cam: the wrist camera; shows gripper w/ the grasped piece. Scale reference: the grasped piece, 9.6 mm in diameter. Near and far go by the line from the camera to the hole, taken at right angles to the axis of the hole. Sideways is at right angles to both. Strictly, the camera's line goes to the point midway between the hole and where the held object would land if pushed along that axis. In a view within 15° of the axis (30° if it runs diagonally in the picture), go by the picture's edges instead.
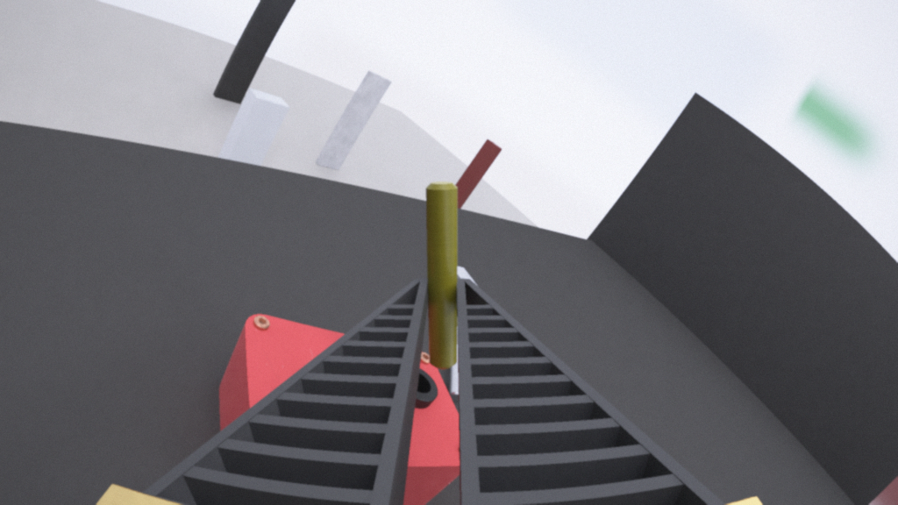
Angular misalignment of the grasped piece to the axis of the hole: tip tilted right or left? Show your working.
Tip at [443, 364]
50 mm back along its center line: [441, 222]
If it were straight, that would be at [532, 254]
The difference has a component of 90.3 px left
At about 3.26 px/mm, that's 90.3 / 3.26 = 27.7 mm
Its top leans asin(27.7 / 50) = 34° that way, so its tip points right
So: right
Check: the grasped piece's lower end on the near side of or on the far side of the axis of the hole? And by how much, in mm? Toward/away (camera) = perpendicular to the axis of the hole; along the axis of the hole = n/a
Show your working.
Tip at [443, 364], hole at [418, 382]
Gap along the axis ≈ 11.3 mm
Pushed straight in, it lands at [426, 384]
Its miss has a component of 2.5 px to the far side
Scale that way ≈ 1.59 px/mm
Offset = 2.5 / 1.59 = 1.6 mm
So: 1.6 mm to the far side
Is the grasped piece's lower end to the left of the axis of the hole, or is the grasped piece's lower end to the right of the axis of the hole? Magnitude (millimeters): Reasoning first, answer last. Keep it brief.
Tip at [443, 364], hole at [418, 382]
Gap along the axis ≈ 11.3 mm
Pushed straight in, it lands at [426, 384]
Its miss has a component of 7.6 px right
Scale that way ≈ 2.79 px/mm
Offset = 7.6 / 2.79 = 2.7 mm
So: 2.7 mm right
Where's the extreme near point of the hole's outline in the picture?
[413, 388]
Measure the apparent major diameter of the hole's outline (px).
29
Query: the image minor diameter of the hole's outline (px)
17
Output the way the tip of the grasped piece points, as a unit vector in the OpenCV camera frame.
[0.00, 0.96, 0.28]
